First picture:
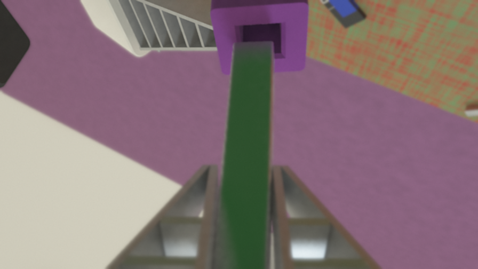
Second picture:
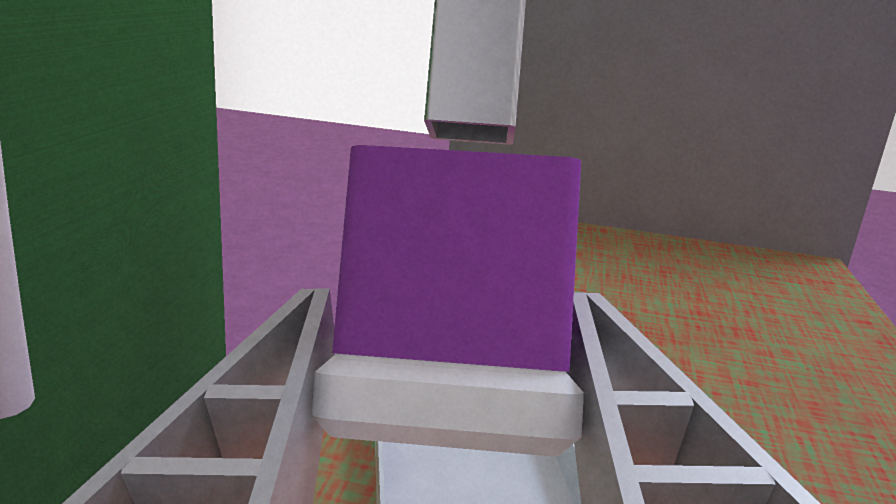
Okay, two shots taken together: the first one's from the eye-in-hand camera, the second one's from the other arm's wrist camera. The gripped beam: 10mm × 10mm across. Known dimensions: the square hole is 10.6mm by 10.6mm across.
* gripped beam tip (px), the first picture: (254, 56)
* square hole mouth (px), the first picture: (261, 42)
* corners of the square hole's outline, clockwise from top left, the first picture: (238, 28), (281, 25), (281, 55), (242, 58)
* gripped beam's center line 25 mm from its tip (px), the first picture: (249, 140)
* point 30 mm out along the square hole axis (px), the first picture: (263, 140)
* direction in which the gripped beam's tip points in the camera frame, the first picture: [0.06, -0.85, 0.52]
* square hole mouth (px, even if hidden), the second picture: (468, 176)
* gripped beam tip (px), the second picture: (470, 132)
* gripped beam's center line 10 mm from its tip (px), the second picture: (477, 47)
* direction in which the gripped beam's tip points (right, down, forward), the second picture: [-0.09, 0.99, -0.05]
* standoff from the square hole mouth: 4.7 mm
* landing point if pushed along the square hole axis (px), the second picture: (467, 172)
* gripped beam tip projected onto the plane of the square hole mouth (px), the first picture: (254, 43)
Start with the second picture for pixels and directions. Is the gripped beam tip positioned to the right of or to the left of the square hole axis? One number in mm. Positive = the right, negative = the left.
-0.1
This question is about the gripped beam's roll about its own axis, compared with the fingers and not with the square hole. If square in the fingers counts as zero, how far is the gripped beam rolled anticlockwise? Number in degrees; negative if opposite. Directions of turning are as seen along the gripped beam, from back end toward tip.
+6
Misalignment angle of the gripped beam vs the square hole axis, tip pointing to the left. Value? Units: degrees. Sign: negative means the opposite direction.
+1
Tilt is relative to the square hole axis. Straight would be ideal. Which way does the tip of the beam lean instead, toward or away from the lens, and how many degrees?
Away from the lens, 3°
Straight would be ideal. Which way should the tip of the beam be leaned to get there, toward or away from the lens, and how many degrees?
Toward the lens, 3°
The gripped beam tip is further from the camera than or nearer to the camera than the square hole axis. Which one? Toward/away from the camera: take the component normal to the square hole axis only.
nearer
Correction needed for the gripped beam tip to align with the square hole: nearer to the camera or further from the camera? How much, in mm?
1.8 mm further
